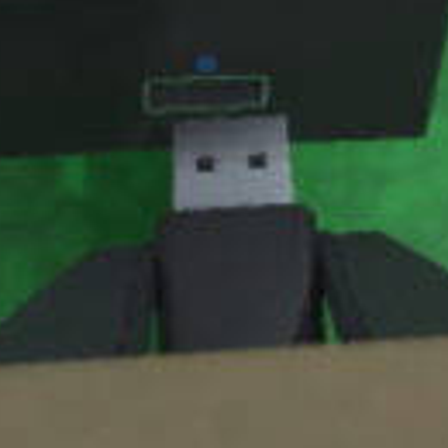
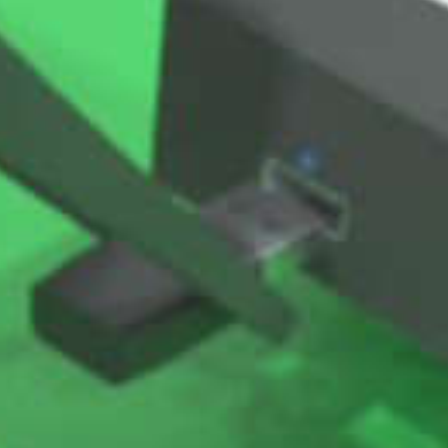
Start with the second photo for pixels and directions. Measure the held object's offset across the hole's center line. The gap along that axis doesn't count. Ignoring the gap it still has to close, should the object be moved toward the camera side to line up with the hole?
No
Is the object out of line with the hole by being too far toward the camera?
Yes
